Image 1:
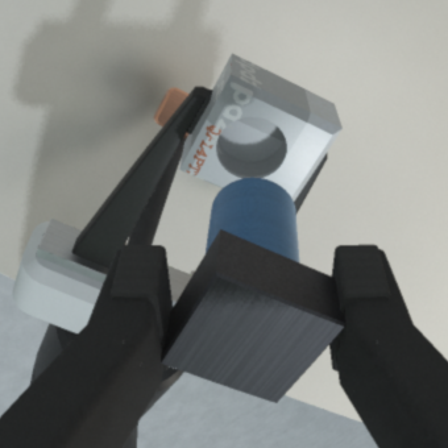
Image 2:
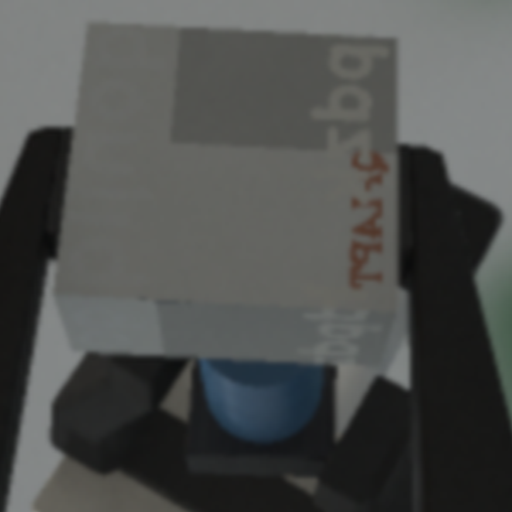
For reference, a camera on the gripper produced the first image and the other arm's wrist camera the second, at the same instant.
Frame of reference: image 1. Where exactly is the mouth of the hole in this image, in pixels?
(251, 149)
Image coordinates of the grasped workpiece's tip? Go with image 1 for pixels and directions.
(253, 214)
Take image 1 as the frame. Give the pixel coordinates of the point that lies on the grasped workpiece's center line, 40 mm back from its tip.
(249, 333)
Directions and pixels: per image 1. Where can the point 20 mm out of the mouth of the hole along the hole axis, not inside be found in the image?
(252, 185)
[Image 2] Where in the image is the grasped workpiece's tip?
(260, 323)
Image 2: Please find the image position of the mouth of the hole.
(256, 235)
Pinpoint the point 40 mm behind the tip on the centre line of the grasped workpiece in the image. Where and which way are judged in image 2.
(264, 401)
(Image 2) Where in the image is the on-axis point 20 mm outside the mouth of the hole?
(254, 294)
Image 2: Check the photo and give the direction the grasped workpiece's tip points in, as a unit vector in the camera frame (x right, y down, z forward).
[-0.01, -0.43, -0.90]
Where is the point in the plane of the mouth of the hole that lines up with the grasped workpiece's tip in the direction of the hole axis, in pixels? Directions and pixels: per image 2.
(265, 222)
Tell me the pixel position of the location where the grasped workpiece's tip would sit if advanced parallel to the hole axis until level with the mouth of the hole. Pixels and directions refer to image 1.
(251, 142)
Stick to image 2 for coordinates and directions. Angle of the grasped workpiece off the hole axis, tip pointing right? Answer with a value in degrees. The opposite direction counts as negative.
-2
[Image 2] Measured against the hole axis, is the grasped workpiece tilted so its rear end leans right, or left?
Right
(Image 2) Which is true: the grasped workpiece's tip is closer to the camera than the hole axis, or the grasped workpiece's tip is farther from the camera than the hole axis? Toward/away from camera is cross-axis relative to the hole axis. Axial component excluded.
Farther
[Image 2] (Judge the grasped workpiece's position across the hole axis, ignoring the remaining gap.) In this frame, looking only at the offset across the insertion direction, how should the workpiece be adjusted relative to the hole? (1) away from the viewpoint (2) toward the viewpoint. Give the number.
2
